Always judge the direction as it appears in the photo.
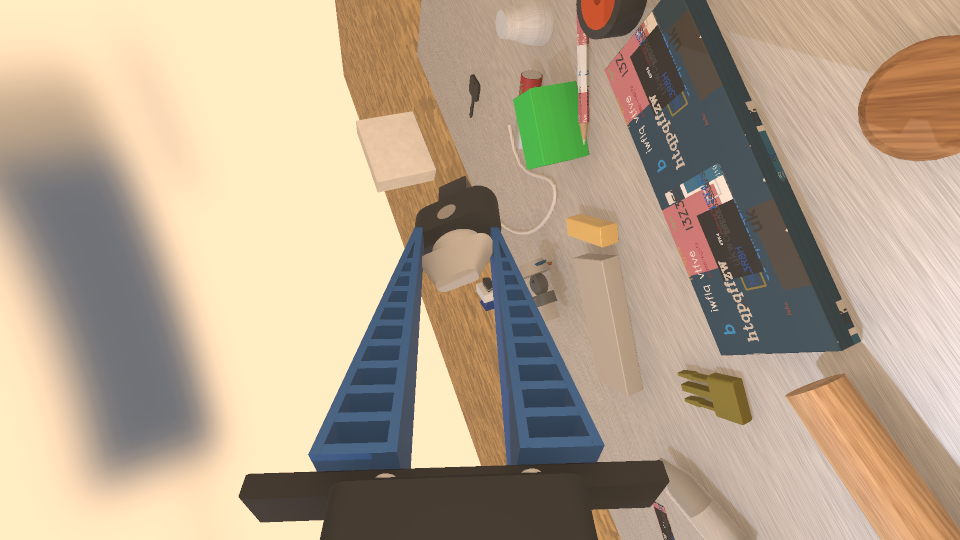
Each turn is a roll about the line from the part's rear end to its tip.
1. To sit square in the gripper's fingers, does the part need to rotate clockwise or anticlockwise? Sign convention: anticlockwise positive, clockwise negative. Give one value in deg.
-27.1
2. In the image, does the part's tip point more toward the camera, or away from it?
Away
